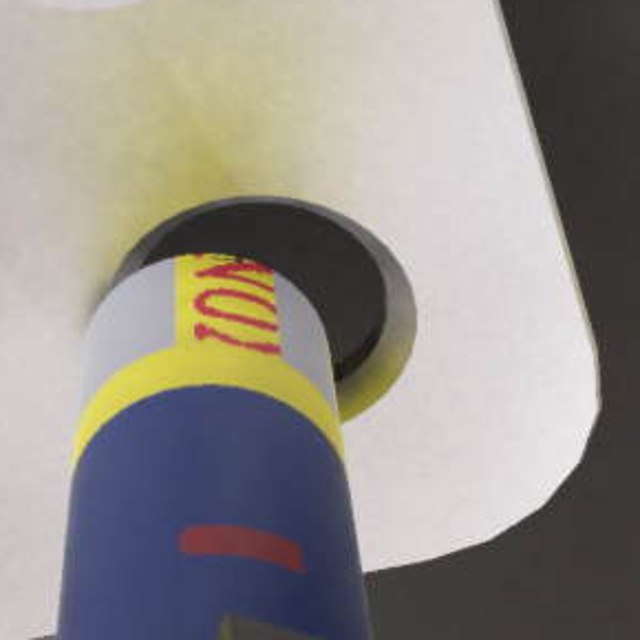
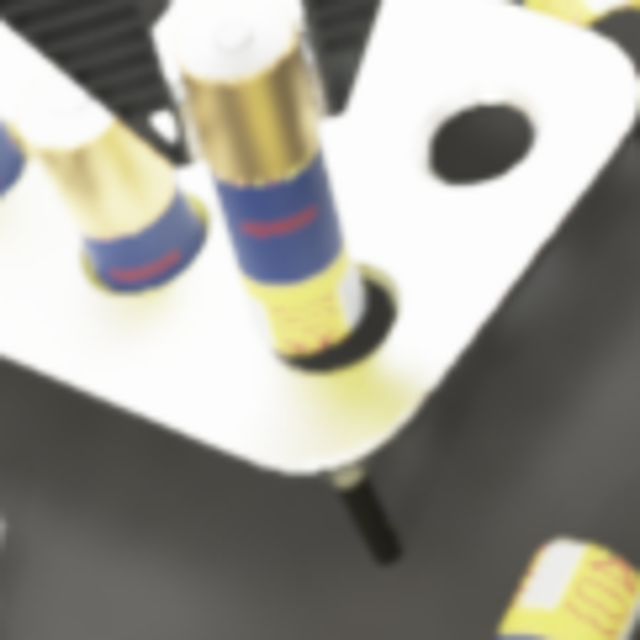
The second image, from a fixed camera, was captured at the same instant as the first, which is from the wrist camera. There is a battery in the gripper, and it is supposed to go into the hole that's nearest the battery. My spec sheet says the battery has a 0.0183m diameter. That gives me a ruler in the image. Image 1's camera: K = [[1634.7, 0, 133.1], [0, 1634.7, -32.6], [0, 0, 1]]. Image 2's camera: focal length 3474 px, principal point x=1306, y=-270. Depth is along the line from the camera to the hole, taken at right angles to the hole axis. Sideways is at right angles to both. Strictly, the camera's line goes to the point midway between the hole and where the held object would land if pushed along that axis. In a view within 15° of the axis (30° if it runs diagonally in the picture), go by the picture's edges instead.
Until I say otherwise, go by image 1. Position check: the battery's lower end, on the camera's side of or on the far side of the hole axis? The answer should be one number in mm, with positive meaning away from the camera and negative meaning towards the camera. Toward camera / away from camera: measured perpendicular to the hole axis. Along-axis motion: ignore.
2.4
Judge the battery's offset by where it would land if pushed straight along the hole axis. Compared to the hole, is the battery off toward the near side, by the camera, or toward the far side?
Toward the far side, 2.4 mm.
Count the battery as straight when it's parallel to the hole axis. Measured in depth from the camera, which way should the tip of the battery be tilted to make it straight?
Toward the camera
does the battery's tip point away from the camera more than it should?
yes
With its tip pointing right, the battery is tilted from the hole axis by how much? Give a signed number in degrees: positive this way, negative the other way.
-2
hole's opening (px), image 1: x=260, y=323
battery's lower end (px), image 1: x=205, y=358
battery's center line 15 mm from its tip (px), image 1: x=209, y=489
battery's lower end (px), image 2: x=306, y=308
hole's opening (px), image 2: x=334, y=316
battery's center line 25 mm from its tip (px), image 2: x=279, y=208
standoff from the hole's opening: 1.2 mm
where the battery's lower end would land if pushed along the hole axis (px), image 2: x=308, y=312
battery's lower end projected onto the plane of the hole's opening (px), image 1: x=205, y=348
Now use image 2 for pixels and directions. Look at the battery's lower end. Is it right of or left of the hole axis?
left
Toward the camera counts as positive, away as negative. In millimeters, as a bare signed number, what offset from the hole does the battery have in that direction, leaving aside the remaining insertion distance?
-3.3
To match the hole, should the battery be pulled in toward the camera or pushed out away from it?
Pulled in
